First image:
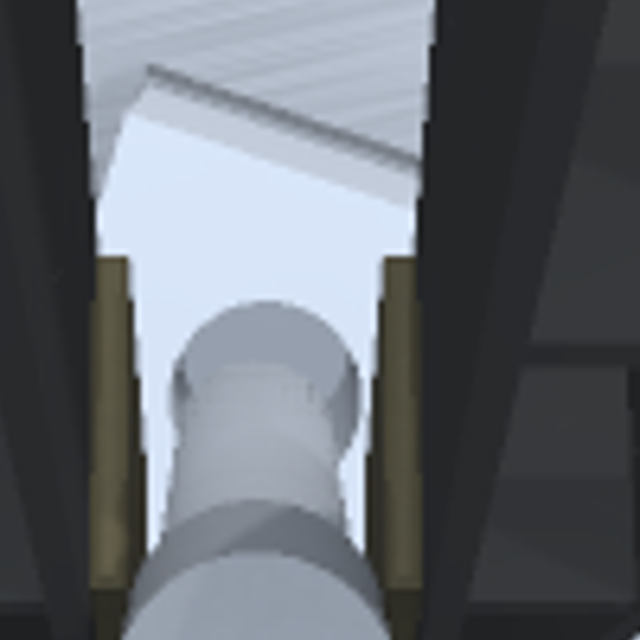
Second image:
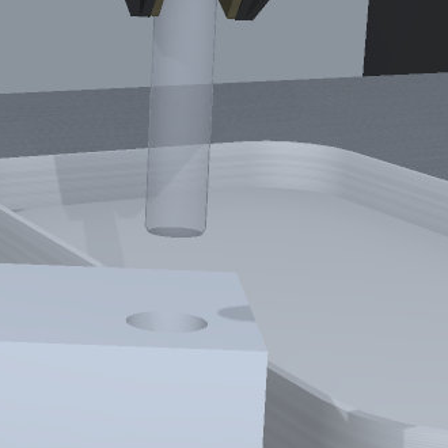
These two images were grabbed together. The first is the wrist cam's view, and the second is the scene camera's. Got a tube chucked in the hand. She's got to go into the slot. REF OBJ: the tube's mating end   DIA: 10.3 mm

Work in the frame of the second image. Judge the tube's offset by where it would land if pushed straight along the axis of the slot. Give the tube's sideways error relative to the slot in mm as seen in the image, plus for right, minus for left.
+0.7 mm
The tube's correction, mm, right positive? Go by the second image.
-0.7 mm
